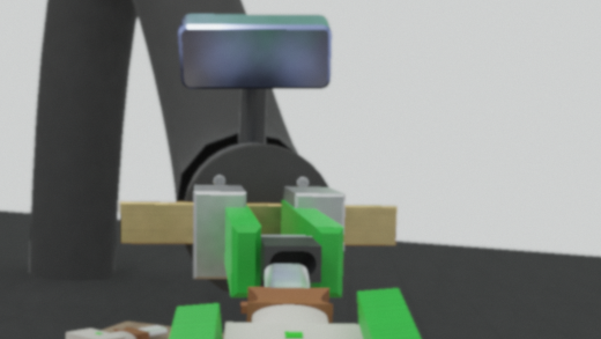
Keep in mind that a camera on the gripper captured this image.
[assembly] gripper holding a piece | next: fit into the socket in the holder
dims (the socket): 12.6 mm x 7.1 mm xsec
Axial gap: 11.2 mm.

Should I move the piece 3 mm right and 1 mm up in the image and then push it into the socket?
No. Tilt the piece's rear end 4.4 degrees right and 10.0 degrees up in the image, pivoting on its leading end. Then make that move, and slide it straight in.
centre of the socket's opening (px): (293, 264)
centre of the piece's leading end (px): (286, 273)
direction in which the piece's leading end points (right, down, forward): [-0.06, -0.35, 0.94]
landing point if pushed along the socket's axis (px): (281, 266)
